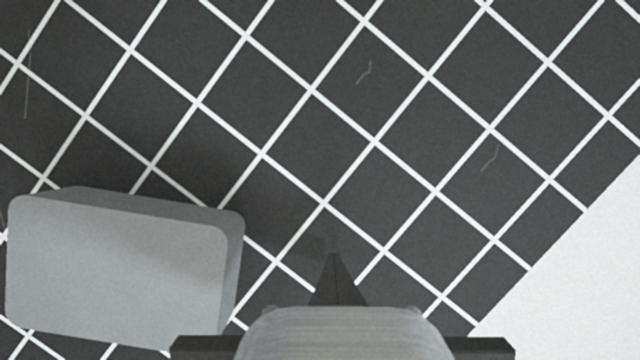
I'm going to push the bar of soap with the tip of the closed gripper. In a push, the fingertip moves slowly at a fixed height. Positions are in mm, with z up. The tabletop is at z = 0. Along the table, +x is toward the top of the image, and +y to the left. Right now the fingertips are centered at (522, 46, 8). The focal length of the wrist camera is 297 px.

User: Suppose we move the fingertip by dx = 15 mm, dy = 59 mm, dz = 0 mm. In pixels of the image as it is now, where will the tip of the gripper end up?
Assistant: (206, 230)

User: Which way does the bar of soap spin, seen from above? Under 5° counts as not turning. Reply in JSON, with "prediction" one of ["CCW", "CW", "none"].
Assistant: {"prediction": "CCW"}
